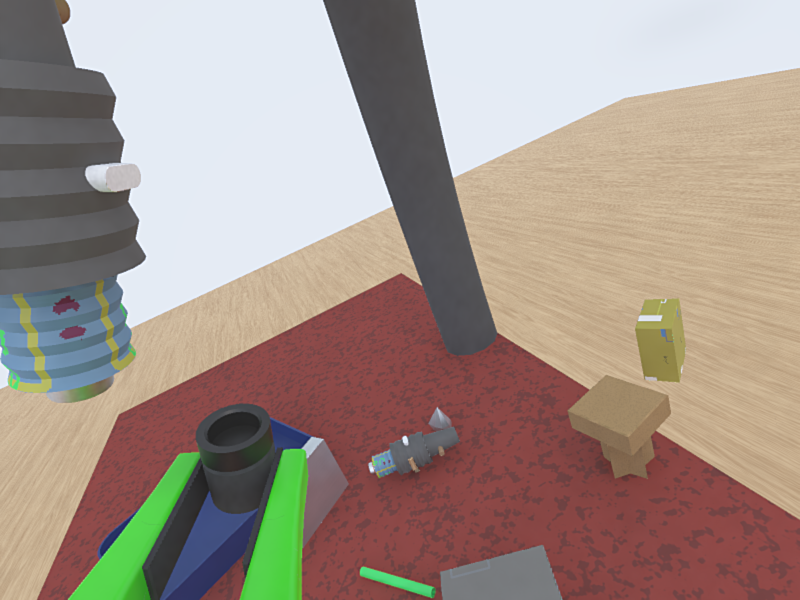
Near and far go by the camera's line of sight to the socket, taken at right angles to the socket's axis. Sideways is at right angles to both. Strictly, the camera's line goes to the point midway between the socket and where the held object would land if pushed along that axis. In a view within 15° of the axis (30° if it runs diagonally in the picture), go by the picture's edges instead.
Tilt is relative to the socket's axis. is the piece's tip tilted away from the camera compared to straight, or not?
no

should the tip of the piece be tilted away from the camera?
yes

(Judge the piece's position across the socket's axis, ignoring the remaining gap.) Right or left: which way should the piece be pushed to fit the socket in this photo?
It should be pushed to the right.

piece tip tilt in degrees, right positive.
-4

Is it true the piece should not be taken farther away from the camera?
No

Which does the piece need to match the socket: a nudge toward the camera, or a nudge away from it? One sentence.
It needs a nudge away from the camera.
